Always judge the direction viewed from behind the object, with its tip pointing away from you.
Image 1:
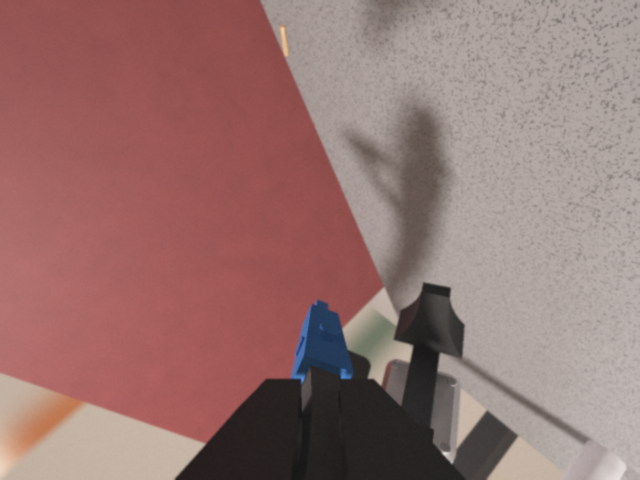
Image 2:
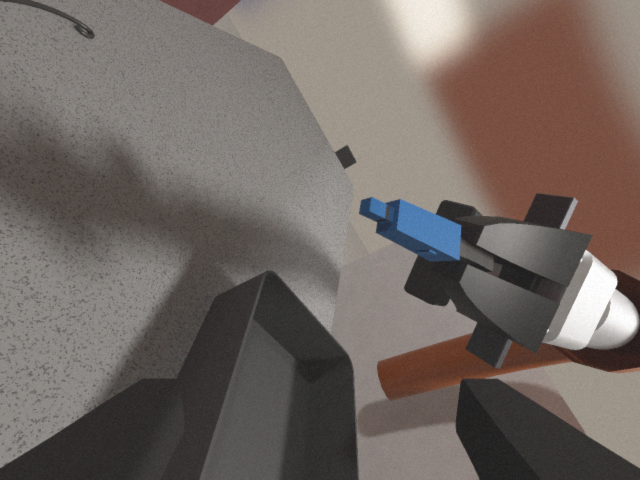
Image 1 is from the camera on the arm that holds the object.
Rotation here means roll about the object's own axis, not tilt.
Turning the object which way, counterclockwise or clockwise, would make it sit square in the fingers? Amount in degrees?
22° counterclockwise

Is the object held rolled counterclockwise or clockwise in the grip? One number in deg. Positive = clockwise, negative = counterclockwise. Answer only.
22
